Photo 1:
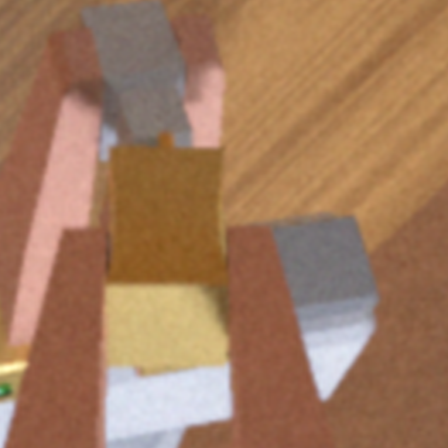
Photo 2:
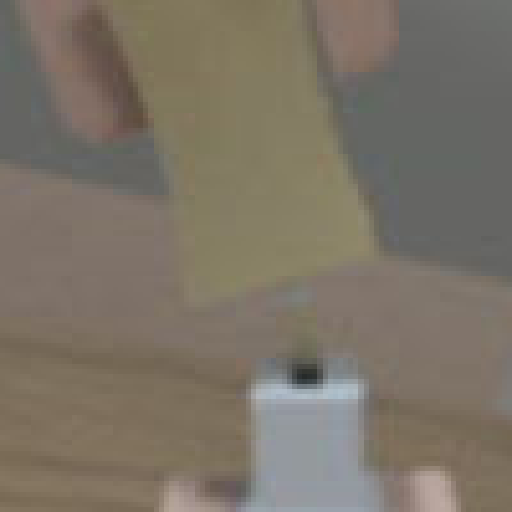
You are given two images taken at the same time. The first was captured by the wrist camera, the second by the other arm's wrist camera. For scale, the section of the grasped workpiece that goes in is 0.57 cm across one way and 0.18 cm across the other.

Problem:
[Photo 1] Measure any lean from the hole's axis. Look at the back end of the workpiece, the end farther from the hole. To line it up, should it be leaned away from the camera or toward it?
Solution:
Away
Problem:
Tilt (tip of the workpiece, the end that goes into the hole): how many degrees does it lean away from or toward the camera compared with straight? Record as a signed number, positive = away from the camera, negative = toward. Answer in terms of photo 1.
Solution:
5°
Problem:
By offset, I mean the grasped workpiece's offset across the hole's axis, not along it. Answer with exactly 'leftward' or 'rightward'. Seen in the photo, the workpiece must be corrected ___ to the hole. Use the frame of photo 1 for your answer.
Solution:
leftward
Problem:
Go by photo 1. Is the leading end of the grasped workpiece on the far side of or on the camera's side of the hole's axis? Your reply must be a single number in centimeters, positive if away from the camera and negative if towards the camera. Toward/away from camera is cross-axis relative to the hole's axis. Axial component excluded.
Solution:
-0.37
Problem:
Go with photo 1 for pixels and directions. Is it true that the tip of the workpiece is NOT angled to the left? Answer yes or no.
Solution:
yes
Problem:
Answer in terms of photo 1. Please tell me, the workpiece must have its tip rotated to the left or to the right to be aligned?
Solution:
To the left.
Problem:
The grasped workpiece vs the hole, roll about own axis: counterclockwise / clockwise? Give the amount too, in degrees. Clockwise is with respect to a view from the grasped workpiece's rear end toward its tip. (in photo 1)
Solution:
Counterclockwise, 2 degrees
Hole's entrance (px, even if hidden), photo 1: [161, 169]
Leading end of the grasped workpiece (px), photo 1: [165, 147]
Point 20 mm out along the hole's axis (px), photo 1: [205, 292]
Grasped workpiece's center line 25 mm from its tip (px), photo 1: [167, 307]
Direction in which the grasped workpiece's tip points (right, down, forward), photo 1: [-0.03, -0.78, 0.62]
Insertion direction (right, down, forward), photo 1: [-0.27, -0.77, 0.57]
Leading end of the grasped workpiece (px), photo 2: [308, 356]
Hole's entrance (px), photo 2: [306, 376]
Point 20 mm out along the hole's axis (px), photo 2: [300, 82]
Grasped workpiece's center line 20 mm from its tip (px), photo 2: [230, 76]
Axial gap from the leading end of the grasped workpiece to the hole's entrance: 0.04 cm
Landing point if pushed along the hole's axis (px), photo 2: [308, 361]
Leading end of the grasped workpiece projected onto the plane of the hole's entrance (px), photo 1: [164, 145]
